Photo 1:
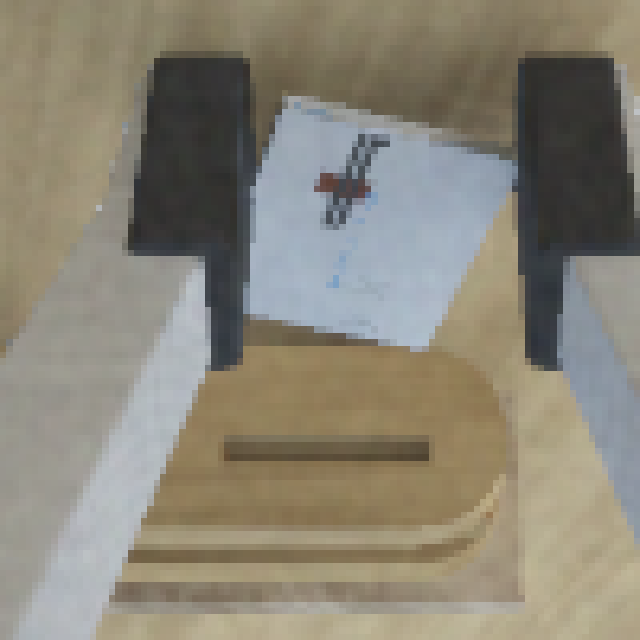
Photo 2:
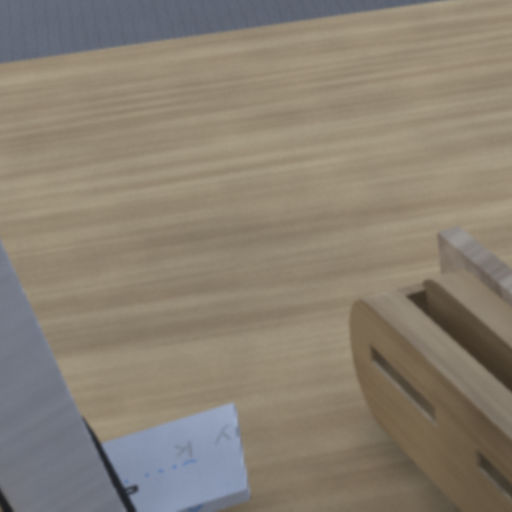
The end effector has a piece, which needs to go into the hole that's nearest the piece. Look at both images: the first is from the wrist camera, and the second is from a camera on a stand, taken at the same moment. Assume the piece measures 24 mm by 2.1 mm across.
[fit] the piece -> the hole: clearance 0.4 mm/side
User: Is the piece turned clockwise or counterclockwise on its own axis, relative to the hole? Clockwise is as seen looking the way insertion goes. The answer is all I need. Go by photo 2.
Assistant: Clockwise
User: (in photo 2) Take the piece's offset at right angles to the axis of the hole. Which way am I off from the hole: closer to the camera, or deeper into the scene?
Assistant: Deeper into the scene.
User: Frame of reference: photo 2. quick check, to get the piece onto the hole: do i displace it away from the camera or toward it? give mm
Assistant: toward the camera, 1 mm
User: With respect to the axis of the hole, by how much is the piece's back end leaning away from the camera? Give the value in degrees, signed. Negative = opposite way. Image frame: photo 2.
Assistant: 19.3
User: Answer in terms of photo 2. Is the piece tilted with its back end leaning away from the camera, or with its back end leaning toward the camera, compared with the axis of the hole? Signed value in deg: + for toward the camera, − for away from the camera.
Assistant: -19.3
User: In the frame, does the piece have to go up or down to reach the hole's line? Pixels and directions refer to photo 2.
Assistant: It has to go up in the frame.
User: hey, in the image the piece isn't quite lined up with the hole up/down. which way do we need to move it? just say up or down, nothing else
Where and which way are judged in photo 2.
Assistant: up
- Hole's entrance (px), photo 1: (326,448)
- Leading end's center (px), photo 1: (318,322)
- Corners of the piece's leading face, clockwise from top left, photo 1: (210,292), (424,336), (424,351), (208,307)
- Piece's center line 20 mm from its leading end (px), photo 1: (370,206)
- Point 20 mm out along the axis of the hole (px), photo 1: (321,376)
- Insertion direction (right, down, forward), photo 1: [0.00, 0.53, 0.85]
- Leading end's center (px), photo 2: (242,449)
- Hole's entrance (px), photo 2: (401,383)
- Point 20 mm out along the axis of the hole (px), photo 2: (287,419)
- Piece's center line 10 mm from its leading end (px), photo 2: (180,468)
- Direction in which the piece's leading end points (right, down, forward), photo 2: [0.95, -0.28, 0.11]
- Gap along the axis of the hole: 28 mm
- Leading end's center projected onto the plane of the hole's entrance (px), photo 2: (403,398)
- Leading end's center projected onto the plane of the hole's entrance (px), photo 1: (325,428)
